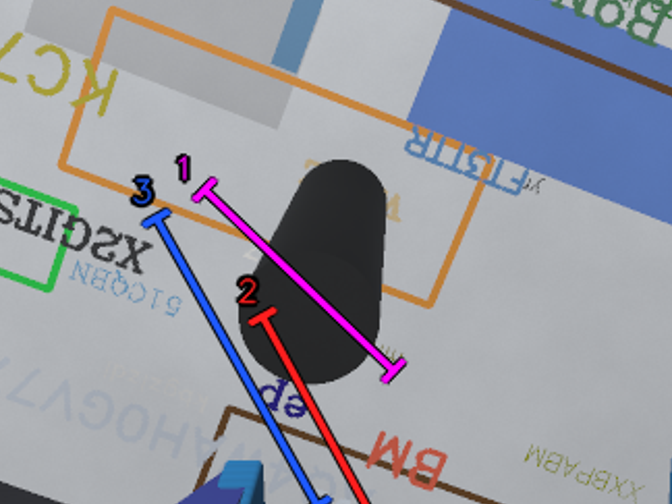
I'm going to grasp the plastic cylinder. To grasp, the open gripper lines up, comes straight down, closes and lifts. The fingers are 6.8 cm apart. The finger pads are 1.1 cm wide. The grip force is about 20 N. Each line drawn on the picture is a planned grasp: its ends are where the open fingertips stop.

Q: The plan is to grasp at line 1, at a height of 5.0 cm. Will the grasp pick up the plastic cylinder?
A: Yes.
